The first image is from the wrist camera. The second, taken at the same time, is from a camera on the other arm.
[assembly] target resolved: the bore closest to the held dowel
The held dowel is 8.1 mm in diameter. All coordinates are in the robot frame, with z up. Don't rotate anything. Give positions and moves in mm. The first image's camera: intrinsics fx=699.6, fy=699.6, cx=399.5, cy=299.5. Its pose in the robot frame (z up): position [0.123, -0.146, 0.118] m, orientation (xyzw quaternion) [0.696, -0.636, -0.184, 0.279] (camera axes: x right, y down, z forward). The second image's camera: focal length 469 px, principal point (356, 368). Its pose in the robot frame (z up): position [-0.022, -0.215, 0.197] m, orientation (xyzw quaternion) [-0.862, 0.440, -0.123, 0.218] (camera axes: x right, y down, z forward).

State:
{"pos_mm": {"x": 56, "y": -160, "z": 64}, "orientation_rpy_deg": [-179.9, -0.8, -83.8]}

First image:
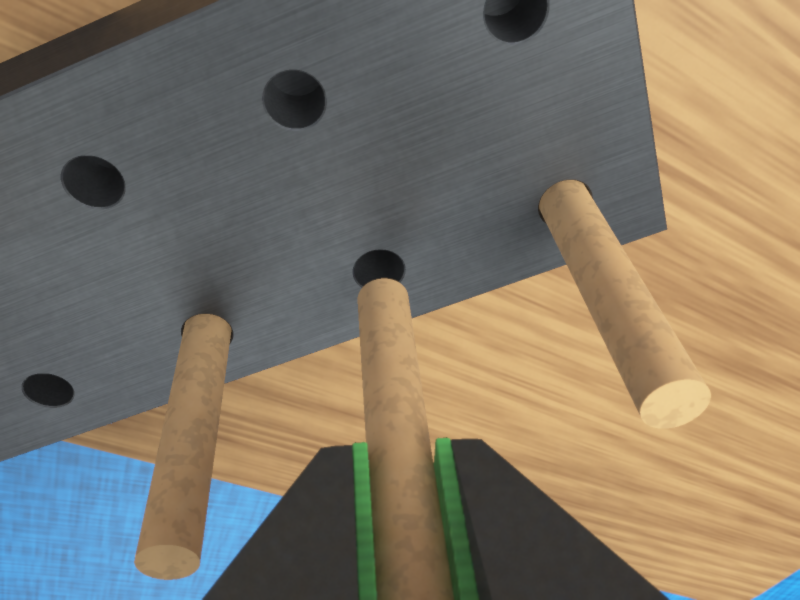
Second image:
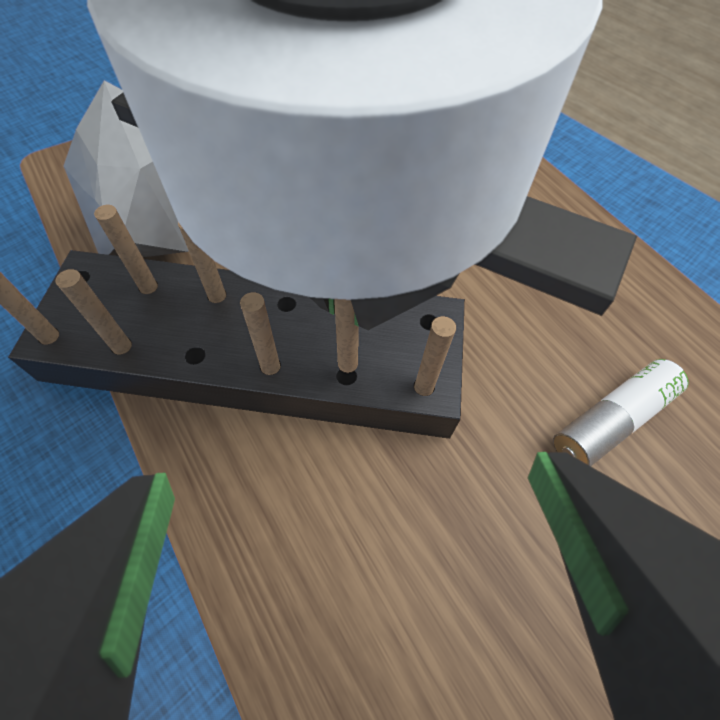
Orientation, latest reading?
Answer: [-179.9, -0.8, -83.8]
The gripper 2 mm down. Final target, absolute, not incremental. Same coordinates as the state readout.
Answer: {"x": 56, "y": -160, "z": 62}
